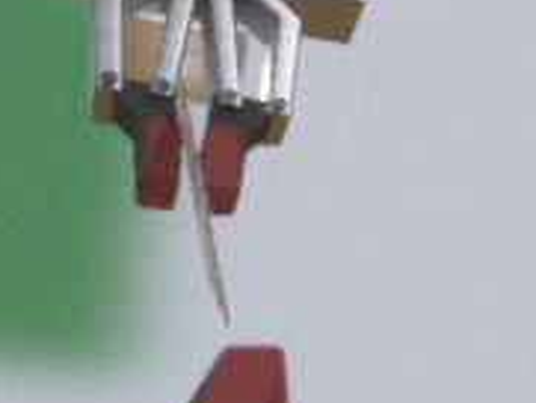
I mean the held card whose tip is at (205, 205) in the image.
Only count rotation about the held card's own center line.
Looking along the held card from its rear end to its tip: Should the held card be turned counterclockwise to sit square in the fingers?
yes
